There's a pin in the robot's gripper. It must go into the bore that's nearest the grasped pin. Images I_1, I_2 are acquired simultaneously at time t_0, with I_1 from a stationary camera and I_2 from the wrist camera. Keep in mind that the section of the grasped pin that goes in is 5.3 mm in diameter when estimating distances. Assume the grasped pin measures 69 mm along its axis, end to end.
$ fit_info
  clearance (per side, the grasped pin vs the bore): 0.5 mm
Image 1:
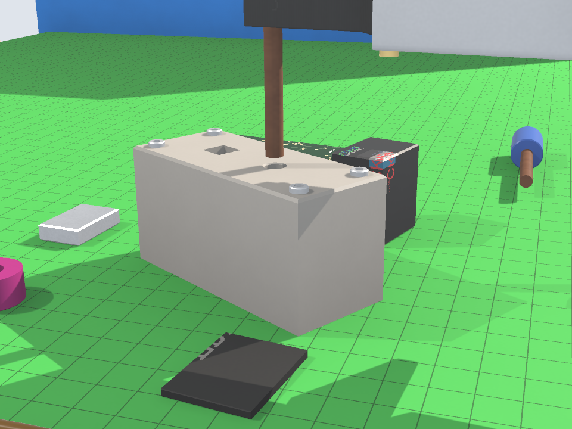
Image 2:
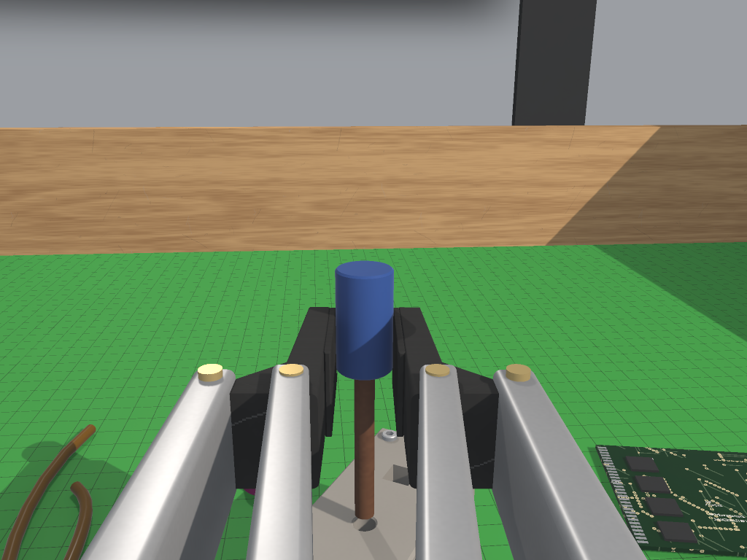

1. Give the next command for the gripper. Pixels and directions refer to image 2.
It's lined up and straight, so guide it straight in.
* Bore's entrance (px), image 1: (274, 165)
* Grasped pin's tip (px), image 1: (274, 155)
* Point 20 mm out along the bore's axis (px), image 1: (273, 97)
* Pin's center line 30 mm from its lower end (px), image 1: (273, 51)
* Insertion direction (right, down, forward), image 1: [0.01, 0.95, 0.33]
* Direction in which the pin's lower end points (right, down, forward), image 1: [0.01, 0.94, 0.33]
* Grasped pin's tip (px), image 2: (364, 513)
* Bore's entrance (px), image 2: (364, 522)
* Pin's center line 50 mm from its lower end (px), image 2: (364, 342)
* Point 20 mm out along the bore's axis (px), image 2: (364, 458)
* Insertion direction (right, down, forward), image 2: [0.00, 0.95, 0.30]
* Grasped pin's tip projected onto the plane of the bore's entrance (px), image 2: (364, 522)
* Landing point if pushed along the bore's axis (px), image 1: (274, 165)
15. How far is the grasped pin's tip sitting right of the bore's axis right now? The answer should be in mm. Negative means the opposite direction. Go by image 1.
0
